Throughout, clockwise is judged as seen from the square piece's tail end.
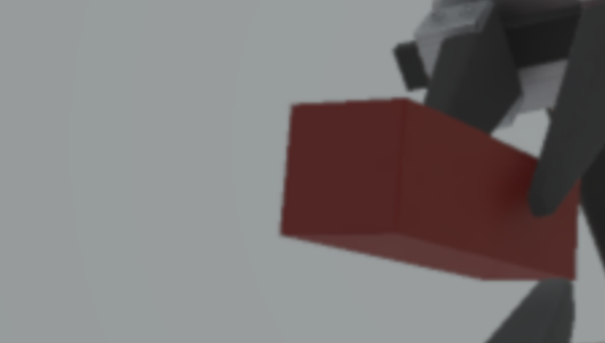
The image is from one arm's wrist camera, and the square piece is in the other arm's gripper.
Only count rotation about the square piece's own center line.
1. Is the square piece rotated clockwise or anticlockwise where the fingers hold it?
Anticlockwise
